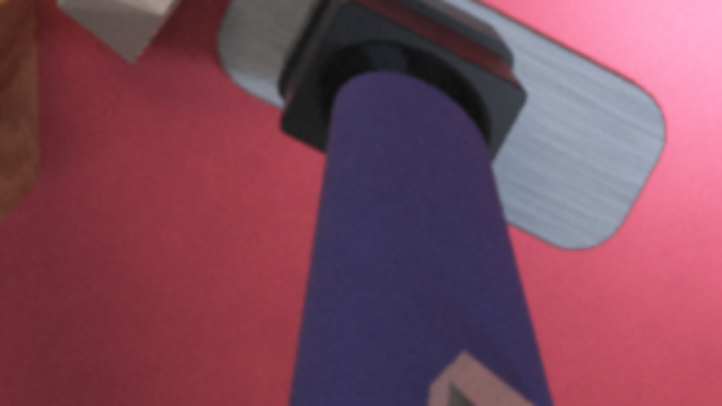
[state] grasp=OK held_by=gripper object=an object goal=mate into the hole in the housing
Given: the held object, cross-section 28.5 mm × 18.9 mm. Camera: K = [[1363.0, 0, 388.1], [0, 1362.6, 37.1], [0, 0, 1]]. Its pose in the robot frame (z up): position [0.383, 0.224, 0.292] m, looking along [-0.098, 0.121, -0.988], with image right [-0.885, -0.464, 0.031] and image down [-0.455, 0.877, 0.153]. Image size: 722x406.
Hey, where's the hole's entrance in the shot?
(403, 111)

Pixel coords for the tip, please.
(412, 144)

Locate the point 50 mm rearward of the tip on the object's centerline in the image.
(419, 260)

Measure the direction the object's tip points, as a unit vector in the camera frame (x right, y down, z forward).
[0.00, -0.20, 0.98]

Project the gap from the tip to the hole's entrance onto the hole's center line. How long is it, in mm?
Can't tell exactly from nearly end-on: about 4 to 27 mm. A look from the side would help.

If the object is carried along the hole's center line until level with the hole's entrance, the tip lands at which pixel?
(408, 125)

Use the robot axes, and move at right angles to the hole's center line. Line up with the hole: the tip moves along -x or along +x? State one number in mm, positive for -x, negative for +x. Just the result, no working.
-1.9

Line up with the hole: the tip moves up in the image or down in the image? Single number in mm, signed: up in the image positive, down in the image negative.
2.4

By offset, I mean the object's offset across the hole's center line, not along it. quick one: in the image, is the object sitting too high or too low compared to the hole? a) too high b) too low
b

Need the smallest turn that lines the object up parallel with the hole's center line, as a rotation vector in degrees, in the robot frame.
[3, 0, 0]

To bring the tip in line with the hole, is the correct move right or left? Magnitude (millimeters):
left, 0.8 mm

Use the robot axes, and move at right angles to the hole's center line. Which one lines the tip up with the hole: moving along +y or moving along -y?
-y

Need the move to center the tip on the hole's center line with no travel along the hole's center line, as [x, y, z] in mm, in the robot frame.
[1.9, -1.8, 0.0]

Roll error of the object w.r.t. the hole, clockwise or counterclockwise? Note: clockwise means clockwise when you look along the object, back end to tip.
clockwise

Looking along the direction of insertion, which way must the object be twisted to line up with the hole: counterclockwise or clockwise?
counterclockwise

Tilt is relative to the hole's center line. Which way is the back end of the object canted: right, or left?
It's canted left.

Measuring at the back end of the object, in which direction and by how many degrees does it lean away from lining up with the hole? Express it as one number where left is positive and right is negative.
+2°

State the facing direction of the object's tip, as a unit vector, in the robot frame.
[0.00, -0.06, -1.00]

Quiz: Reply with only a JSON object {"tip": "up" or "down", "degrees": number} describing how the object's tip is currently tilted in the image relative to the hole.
{"tip": "up", "degrees": 3}

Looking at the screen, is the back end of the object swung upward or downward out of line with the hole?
downward
